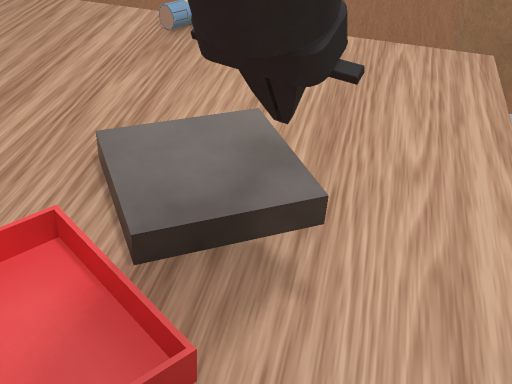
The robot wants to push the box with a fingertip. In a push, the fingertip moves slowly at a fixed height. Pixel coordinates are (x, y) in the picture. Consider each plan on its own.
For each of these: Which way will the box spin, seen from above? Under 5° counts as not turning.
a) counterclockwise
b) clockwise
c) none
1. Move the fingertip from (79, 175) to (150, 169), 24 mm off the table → c
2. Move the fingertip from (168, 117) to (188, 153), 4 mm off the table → c
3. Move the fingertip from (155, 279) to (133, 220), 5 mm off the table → b
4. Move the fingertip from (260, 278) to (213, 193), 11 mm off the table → c
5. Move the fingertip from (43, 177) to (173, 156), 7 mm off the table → b
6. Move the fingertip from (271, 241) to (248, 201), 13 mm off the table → a
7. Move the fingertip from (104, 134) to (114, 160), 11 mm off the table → a
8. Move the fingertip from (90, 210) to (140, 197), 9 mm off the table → c
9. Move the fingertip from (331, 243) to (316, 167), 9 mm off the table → a
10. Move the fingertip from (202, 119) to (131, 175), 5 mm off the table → a
